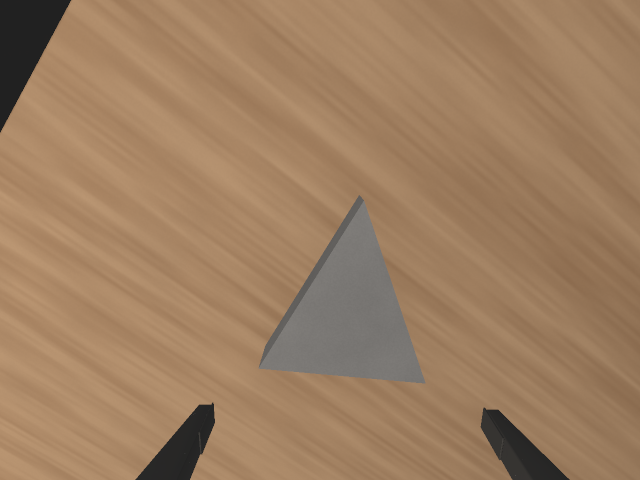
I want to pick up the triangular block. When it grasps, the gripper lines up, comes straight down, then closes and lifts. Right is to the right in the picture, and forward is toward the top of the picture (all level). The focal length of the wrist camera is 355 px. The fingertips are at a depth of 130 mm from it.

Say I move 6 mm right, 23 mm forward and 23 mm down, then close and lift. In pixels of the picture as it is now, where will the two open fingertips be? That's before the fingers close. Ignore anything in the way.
(241, 326) and (477, 330)

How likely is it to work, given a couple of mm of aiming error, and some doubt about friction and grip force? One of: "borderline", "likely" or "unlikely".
unlikely

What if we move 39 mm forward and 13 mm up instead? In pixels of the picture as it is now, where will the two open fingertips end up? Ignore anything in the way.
(191, 332) and (512, 337)

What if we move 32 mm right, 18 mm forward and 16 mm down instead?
(302, 345) and (549, 349)

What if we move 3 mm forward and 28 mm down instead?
(233, 361) and (454, 365)

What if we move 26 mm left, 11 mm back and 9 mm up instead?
(134, 456) and (413, 461)
